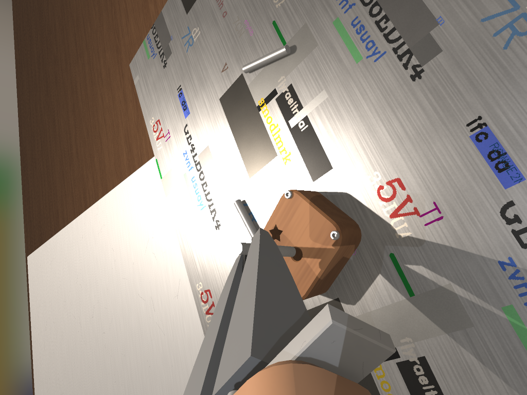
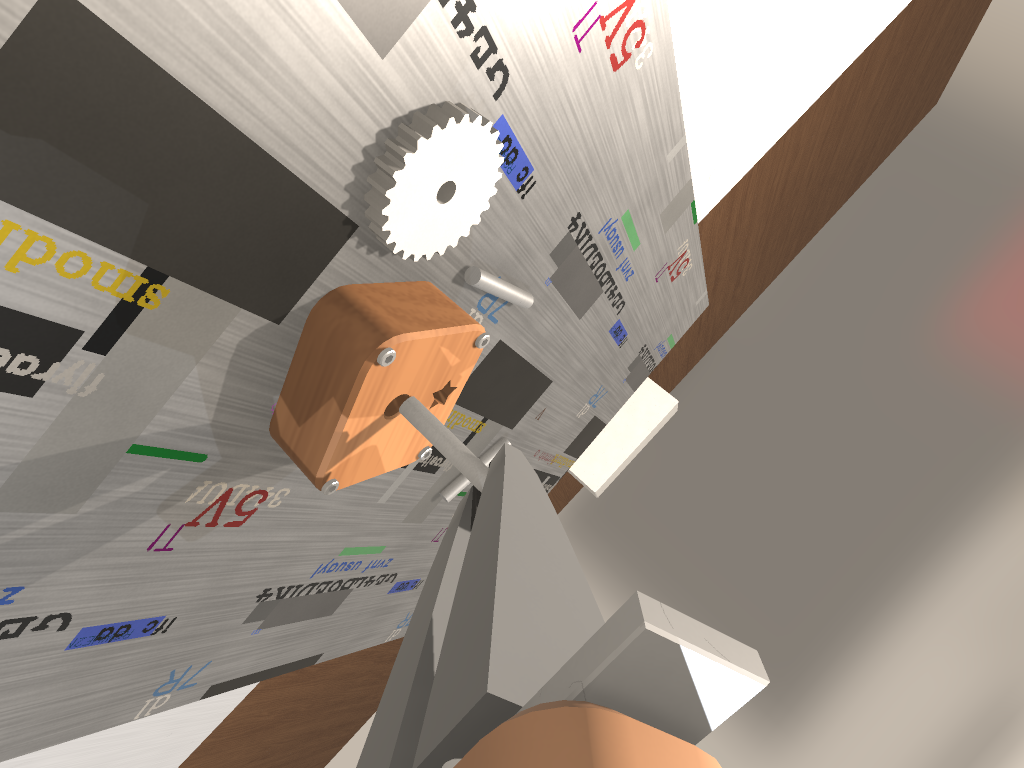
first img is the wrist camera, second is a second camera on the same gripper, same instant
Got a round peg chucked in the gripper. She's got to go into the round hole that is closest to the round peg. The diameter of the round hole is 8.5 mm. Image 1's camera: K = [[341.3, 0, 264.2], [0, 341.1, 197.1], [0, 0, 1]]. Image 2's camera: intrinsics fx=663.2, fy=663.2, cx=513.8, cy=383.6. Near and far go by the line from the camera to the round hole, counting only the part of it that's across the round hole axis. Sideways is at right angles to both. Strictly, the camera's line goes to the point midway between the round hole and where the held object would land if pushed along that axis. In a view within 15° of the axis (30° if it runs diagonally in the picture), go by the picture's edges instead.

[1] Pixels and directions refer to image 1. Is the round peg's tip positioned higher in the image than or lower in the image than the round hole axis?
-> higher
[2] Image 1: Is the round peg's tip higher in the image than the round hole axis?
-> yes
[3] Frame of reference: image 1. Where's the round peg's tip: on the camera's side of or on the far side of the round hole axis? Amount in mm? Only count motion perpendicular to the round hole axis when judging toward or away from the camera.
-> far side, 2.8 mm
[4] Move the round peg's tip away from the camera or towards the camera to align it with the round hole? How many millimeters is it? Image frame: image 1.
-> towards, 2.8 mm
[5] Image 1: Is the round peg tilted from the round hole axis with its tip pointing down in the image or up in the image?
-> down
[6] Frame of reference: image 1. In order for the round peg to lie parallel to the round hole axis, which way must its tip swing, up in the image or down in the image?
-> up
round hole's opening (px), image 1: x=296, y=254
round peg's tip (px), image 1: x=291, y=251
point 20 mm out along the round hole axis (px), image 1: x=275, y=257
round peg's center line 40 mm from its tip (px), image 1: x=245, y=248
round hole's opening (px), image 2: x=397, y=406
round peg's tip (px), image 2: x=406, y=404
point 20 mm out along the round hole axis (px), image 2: x=441, y=450
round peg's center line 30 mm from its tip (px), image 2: x=476, y=472
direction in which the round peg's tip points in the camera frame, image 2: [-0.72, -0.65, 0.25]
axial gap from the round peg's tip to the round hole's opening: 0.6 mm
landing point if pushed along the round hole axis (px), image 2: x=405, y=403
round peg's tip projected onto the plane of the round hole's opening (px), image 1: x=292, y=251
